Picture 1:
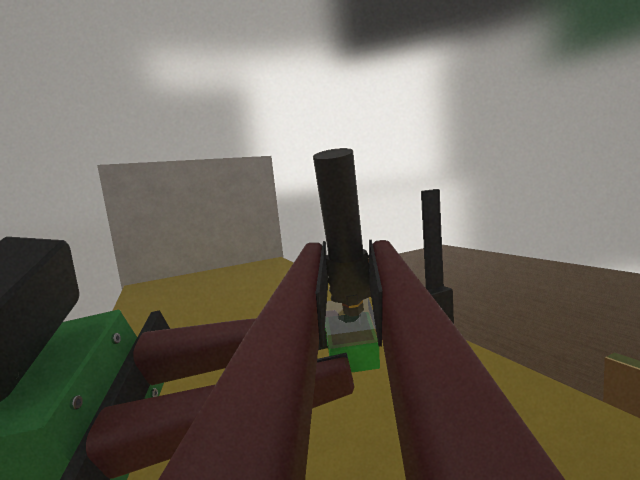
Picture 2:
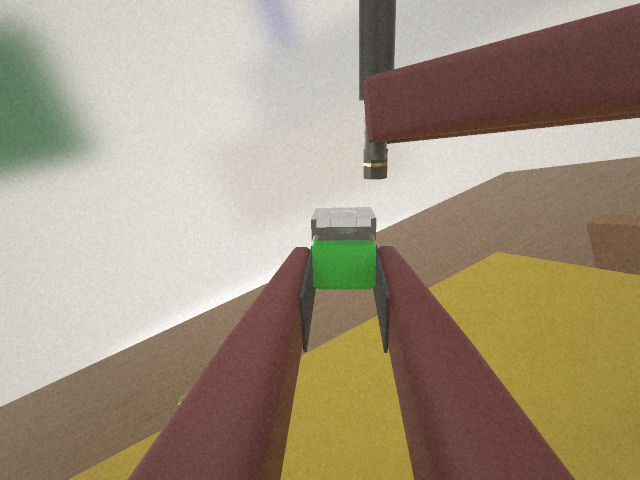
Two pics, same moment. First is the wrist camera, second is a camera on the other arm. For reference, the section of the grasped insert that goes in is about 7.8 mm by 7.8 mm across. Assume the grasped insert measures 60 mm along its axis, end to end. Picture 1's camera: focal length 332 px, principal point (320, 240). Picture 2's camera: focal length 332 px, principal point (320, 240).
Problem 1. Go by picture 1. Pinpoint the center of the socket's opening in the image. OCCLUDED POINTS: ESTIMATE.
(348, 314)
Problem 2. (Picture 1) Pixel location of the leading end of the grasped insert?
(353, 309)
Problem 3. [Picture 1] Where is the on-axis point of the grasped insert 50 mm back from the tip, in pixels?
(337, 185)
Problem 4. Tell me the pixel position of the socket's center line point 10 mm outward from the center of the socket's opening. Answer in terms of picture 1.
(347, 295)
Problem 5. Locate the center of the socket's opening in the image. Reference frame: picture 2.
(343, 212)
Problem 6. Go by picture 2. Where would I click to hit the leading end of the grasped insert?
(375, 178)
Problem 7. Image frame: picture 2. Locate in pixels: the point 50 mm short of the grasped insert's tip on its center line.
(377, 6)
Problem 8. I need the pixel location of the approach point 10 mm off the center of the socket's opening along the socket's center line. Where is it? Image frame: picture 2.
(342, 183)
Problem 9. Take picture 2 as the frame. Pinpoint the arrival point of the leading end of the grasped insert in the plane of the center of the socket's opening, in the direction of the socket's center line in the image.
(374, 211)
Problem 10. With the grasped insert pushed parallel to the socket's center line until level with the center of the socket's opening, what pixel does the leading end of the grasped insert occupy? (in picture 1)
(354, 332)
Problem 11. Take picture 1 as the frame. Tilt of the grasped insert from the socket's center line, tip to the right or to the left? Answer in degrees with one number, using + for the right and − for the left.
3
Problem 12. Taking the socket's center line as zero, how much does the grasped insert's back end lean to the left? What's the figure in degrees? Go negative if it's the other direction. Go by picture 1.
3
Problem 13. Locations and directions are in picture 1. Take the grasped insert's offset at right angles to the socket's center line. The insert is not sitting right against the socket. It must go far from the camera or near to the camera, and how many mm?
Far from the camera, by 10.8 mm.
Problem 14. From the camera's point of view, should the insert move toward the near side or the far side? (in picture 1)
Toward the far side.
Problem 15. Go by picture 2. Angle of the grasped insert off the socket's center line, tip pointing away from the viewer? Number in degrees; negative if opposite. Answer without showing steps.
3
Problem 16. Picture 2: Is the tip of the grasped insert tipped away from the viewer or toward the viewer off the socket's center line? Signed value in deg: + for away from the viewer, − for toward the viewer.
3
